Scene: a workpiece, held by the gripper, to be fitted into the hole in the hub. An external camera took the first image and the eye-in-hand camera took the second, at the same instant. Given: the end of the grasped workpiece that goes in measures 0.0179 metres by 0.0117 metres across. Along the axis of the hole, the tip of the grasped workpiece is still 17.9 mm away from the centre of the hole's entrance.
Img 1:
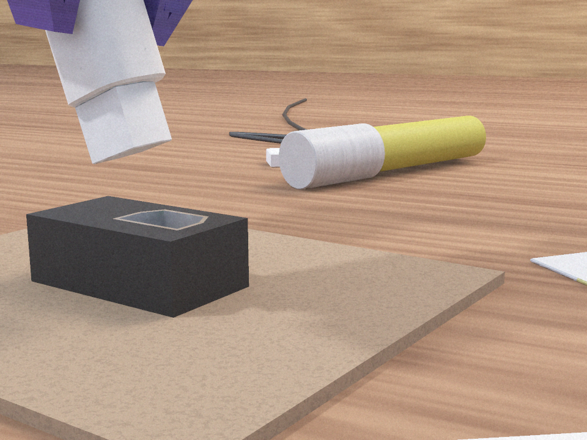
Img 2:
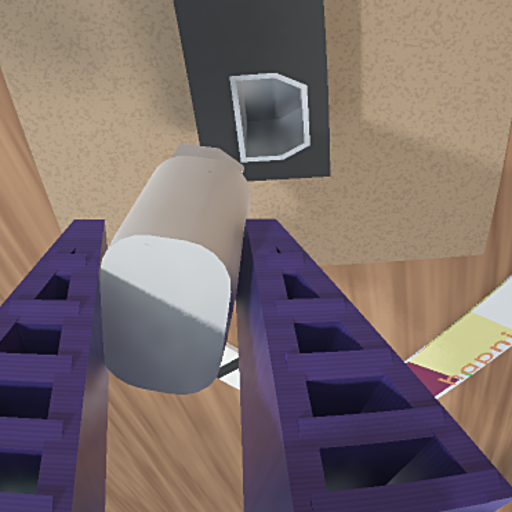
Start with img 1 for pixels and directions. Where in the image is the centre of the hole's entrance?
(165, 218)

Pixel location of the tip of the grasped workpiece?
(135, 151)

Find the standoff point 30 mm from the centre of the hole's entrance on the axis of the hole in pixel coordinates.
(160, 91)

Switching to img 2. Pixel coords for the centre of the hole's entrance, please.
(272, 118)

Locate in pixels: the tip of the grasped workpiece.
(208, 193)

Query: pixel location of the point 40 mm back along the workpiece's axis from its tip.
(163, 316)

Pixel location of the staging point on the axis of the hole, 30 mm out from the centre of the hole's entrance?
(274, 223)

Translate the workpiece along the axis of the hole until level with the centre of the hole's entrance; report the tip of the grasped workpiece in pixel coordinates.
(214, 135)

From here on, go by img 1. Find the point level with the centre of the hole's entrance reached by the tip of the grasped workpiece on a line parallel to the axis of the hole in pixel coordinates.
(139, 230)

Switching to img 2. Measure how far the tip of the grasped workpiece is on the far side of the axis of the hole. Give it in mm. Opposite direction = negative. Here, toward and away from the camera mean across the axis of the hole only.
4.8

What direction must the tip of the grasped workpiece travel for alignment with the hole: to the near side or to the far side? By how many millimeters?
Near side, 4.8 mm

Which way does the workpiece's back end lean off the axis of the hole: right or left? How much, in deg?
Left, 4.2°

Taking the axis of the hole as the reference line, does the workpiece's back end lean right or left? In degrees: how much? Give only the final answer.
Left, 4.2°

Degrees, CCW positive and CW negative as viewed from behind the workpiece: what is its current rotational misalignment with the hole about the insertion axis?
-10.5°

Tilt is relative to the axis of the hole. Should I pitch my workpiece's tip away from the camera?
No.

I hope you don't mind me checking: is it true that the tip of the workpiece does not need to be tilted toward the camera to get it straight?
No

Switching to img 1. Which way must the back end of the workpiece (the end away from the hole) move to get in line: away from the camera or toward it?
Toward it
